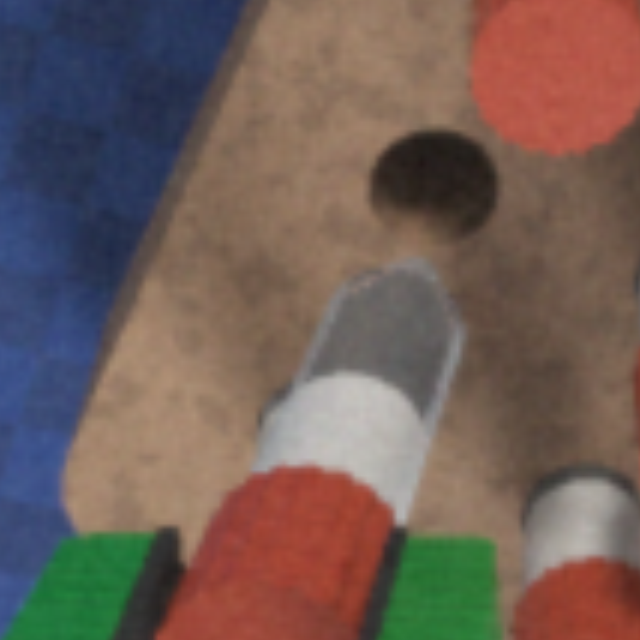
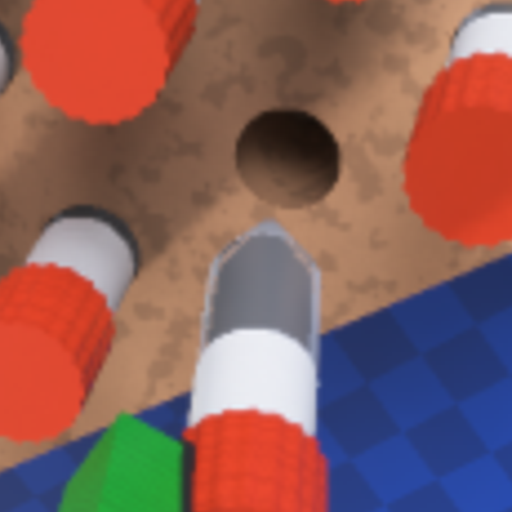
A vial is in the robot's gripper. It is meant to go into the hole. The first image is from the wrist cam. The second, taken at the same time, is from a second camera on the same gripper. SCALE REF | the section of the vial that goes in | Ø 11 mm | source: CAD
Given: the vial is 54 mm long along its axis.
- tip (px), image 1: (416, 272)
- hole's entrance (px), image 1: (433, 188)
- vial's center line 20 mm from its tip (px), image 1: (367, 397)
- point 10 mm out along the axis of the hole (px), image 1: (431, 239)
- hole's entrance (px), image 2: (287, 159)
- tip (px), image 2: (269, 231)
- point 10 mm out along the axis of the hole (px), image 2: (271, 198)
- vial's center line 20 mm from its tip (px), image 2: (259, 342)
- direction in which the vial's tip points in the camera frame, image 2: [0.06, -0.63, 0.77]
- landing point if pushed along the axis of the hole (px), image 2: (295, 167)
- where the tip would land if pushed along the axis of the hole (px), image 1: (420, 186)
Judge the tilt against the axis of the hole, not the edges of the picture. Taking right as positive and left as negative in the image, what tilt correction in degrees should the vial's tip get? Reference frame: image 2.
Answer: 9°
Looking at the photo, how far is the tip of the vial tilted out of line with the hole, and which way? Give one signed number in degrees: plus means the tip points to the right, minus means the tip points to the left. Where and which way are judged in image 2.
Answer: -9°
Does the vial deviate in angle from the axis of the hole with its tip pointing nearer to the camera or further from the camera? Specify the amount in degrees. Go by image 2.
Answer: 2° nearer
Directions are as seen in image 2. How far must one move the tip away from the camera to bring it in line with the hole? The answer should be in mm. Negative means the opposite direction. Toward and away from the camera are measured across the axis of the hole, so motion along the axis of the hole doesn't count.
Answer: -0.5
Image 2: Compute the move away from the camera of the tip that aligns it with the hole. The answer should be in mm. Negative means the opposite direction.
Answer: -0.5
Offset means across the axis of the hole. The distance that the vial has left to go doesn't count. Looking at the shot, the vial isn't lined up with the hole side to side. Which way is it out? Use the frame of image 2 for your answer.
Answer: Right
